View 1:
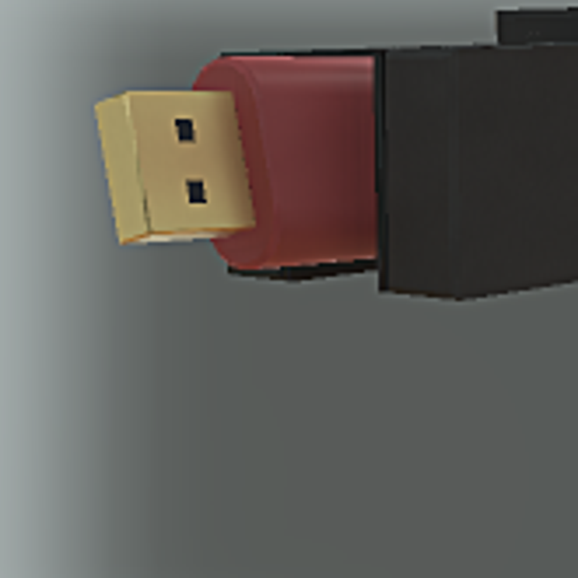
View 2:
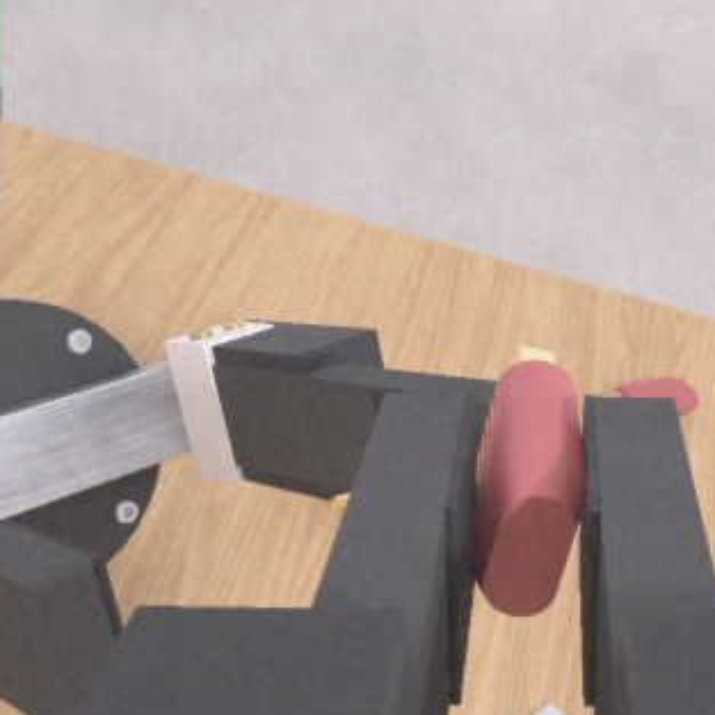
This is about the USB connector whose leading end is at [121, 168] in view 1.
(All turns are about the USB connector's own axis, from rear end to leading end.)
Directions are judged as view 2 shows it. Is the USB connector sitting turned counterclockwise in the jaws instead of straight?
no
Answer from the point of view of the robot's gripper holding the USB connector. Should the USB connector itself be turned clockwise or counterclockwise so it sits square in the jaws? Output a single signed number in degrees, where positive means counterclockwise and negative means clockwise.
+14
